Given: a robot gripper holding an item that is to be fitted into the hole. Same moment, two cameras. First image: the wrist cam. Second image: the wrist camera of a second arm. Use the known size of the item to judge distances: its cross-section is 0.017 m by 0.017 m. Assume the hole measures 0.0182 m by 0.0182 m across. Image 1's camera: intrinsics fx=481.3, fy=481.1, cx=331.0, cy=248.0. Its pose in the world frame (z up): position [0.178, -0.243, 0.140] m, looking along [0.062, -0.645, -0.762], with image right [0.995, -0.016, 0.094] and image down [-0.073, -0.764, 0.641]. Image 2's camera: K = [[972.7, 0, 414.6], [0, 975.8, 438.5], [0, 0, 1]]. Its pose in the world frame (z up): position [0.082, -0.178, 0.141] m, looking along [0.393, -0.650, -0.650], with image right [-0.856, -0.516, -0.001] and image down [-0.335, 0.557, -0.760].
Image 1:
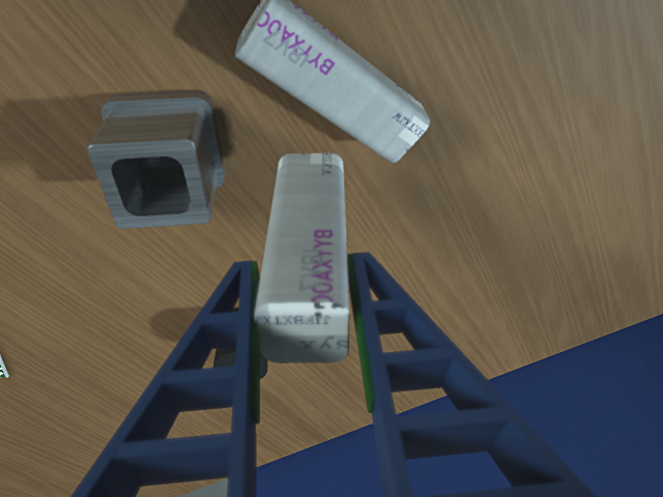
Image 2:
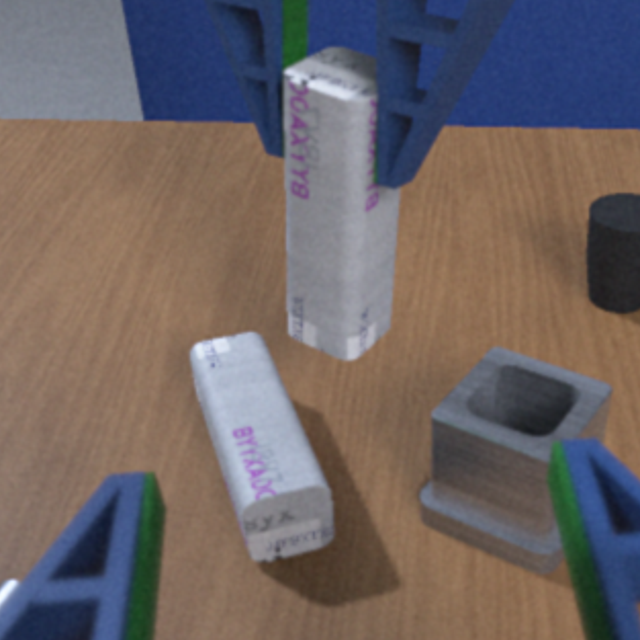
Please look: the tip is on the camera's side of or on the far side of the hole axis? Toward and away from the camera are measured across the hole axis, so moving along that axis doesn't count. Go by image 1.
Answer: Camera's side
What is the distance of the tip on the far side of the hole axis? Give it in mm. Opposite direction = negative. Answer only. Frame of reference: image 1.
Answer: -9.6
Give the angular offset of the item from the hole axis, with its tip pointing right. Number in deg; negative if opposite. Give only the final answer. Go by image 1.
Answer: 5.2
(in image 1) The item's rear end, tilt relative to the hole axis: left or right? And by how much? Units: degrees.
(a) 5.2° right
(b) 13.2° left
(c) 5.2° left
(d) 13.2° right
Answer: c
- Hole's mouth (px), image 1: (152, 187)
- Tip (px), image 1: (311, 181)
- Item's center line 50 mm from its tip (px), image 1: (304, 320)
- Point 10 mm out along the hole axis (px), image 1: (145, 209)
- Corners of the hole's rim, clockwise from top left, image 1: (106, 159), (179, 155), (194, 213), (127, 217)
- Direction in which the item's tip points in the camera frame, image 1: [0.00, -0.64, 0.77]
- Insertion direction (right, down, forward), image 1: [-0.09, -0.64, 0.76]
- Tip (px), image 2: (339, 328)
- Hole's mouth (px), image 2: (523, 399)
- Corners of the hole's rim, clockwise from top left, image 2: (502, 360), (587, 389), (546, 442), (458, 409)
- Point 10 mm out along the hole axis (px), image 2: (527, 356)
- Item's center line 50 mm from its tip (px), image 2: (346, 93)
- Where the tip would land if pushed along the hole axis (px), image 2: (340, 332)
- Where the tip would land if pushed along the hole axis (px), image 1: (311, 179)
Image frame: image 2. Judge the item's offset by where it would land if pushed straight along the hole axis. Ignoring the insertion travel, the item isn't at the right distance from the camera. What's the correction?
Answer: Bring it closer to the camera.
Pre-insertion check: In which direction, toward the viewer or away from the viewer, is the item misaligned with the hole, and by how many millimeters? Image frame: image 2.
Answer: Away from the viewer, 21.8 mm
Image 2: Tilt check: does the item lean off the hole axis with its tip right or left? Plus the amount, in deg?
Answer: Left, 4.4°
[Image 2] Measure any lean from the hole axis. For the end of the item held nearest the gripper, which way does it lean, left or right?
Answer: right
